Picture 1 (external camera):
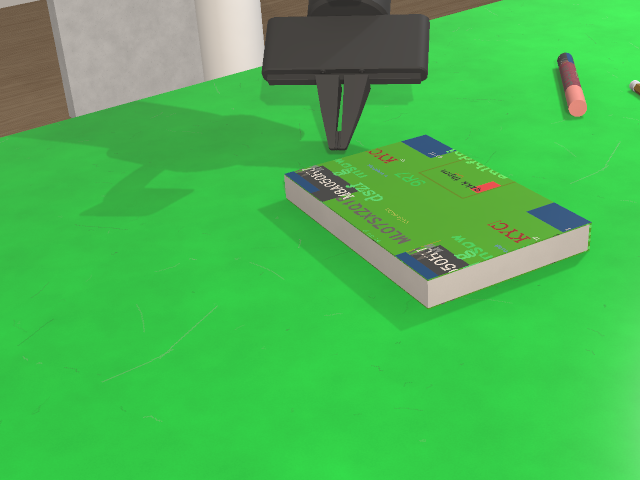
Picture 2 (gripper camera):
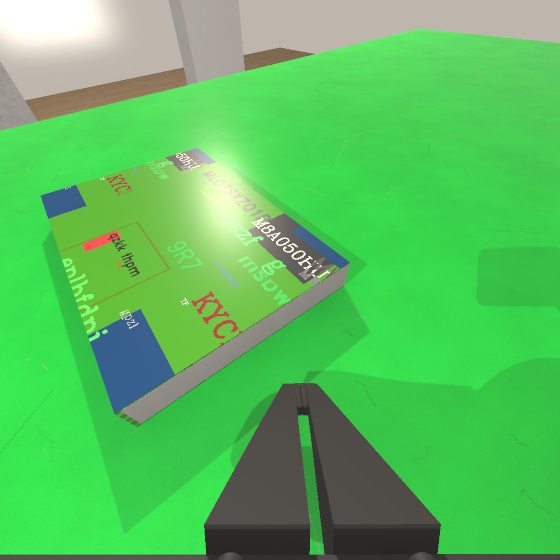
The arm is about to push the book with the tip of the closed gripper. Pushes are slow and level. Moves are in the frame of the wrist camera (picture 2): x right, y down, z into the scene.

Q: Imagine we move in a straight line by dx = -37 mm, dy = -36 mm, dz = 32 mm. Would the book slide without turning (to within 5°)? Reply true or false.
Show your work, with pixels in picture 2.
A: The push goes from [299, 386] to [229, 299].
In picture 2, it goes mostly up.
The center of mass is at [178, 236].
The push's line passes through the center of mass.
Pushing up, through the center of mass, slides it with almost no turn.
Answer: true

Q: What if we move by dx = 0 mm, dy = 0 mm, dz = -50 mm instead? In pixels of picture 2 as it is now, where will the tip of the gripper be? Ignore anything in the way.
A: [313, 463]

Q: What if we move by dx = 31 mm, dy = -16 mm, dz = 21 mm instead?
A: [355, 340]
